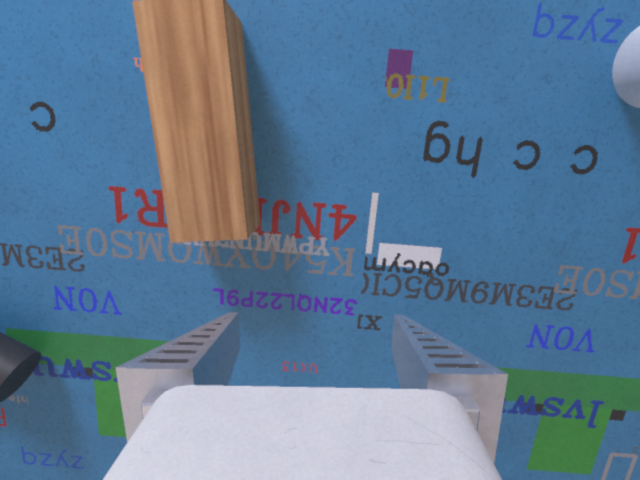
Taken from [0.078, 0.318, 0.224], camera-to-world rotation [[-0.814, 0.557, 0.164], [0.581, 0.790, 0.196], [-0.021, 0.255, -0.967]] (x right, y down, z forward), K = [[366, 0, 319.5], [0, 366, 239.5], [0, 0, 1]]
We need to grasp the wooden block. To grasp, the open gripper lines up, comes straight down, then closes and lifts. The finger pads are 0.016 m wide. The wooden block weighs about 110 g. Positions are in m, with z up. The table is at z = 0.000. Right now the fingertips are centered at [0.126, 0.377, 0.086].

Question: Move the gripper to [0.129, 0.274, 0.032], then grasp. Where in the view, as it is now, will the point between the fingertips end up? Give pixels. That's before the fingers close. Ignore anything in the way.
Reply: [196, 130]

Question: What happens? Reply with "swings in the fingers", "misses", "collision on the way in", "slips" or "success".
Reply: success
